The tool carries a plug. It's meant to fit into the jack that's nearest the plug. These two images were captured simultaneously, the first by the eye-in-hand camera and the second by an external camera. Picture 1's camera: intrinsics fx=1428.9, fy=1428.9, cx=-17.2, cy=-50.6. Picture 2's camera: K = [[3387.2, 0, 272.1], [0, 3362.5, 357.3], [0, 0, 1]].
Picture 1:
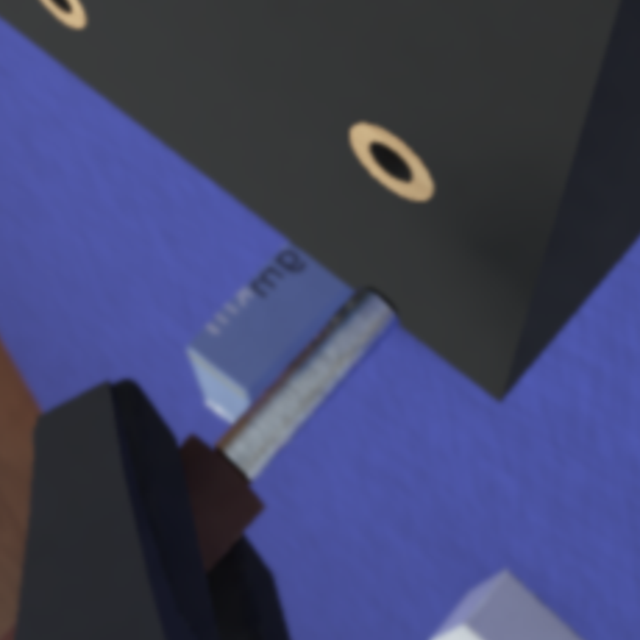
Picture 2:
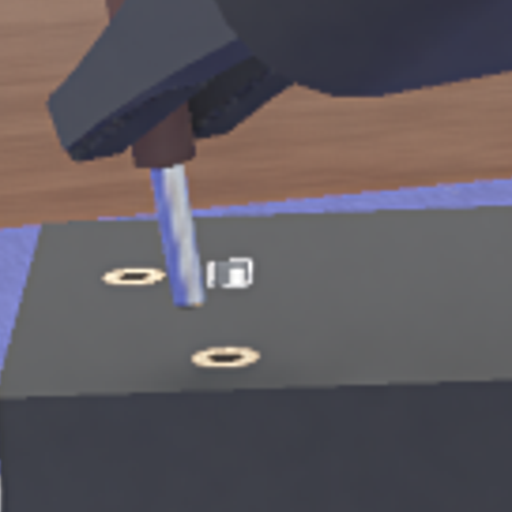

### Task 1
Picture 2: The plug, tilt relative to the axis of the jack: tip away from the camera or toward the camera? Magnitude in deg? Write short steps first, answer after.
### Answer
If it were straight, the plug would be seen about 75° from end-on
It's seen about 77° from end-on
Its back end leans 77 - 75 = 2° away from the camera, so its tip points toward the camera
=> 2 degrees toward
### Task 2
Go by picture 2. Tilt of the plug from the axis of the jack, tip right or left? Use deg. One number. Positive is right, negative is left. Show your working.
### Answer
Tip at (190, 305)
20 mm back along its center line: (162, 144)
If it were straight, that would be at (182, 143)
The difference has a component of 20.4 px left
At about 8.47 px/mm, that's 20.4 / 8.47 = 2.4 mm
Its back end leans asin(2.4 / 20) = 7° that way, so its tip points right
=> 7
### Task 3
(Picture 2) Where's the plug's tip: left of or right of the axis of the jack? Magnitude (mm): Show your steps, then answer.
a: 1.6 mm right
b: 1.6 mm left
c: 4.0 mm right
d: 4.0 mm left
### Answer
Tip at (190, 305), jack at (225, 357)
Gap along the axis ≈ 8.4 mm
Pushed straight in, it lands at (193, 372)
Its miss has a component of 32.8 px left
Scale that way ≈ 8.25 px/mm
Offset = 32.8 / 8.25 = 4.0 mm
=> d
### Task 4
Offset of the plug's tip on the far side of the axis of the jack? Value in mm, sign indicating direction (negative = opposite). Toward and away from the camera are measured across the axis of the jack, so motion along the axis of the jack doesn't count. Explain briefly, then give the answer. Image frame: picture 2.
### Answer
Picture 2: tip at (190, 305), jack at (225, 357)
Picture 1: tip at (383, 300), jack at (391, 161)
Let g be the gap along the axis, d the offset away from picture 2's camera, and s the offset to the right in picture 2
s ≈ -4.0 mm
In picture 2 it looks 6.5 mm out along the axis: 0.96 g + 0.28 d = 6.5
In picture 1 it looks 6.8 mm across the axis (right is positive): -0.94 d - 0.33 s = 6.8
Solving: g = 8.5 mm, d = -5.8 mm
=> -5.8
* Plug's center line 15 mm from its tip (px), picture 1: (254, 440)
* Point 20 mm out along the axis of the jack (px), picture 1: (226, 334)
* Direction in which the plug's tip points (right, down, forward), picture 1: [0.72, -0.66, 0.22]
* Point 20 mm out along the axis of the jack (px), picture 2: (218, 199)
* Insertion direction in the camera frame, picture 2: [0.04, 0.96, 0.28]
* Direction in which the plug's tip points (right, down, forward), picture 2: [0.16, 0.96, 0.24]
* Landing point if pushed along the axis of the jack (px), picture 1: (449, 228)
